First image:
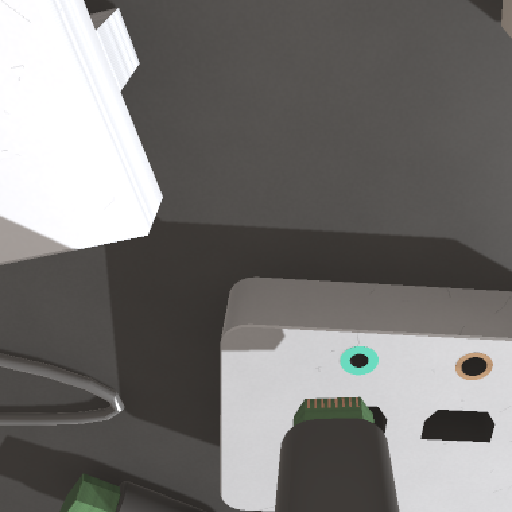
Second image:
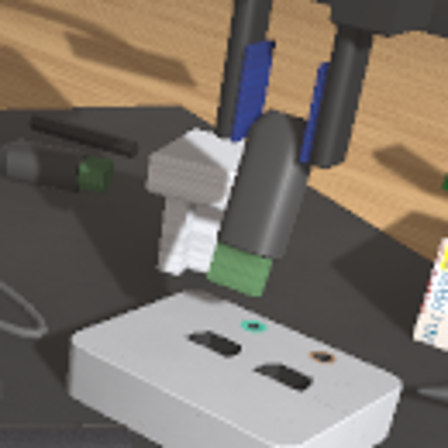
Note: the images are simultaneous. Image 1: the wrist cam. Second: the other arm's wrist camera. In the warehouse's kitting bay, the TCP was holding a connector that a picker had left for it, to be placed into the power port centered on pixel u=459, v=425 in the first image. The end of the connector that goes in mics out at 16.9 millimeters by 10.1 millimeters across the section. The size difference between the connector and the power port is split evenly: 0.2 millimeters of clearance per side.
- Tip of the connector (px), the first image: (333, 418)
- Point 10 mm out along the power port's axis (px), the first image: (467, 460)
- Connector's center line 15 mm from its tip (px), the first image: (334, 462)
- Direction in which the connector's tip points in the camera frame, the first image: [-0.01, -0.23, 0.97]
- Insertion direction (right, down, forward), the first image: [-0.01, -0.49, 0.87]
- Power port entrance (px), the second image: (286, 375)
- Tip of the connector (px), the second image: (236, 288)
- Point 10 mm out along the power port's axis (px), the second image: (293, 344)
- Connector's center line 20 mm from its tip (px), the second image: (257, 221)
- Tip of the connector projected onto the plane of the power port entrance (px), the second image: (229, 324)
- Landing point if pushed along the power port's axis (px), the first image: (332, 377)

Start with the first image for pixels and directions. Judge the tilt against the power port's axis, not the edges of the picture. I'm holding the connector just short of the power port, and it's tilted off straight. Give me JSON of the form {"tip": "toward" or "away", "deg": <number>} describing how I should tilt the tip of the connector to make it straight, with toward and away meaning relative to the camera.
{"tip": "toward", "deg": 16}

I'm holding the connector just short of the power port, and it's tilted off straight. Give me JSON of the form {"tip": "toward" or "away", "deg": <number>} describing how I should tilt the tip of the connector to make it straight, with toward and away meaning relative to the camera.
{"tip": "toward", "deg": 16}

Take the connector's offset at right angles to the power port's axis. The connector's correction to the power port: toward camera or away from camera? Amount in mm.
Away from camera, 21 mm.

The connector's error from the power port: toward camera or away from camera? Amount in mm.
Toward camera, 21 mm.

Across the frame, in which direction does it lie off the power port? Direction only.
left

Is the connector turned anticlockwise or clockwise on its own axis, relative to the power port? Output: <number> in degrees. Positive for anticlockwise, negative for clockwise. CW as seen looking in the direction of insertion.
6

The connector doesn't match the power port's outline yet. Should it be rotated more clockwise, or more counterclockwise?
It should be rotated more clockwise.

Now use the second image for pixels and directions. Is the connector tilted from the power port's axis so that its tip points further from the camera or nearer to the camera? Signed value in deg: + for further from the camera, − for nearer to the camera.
-15

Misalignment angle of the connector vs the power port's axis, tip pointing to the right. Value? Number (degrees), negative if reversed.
-8

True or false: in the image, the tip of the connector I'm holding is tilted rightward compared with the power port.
False

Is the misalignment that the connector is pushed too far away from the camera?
Yes
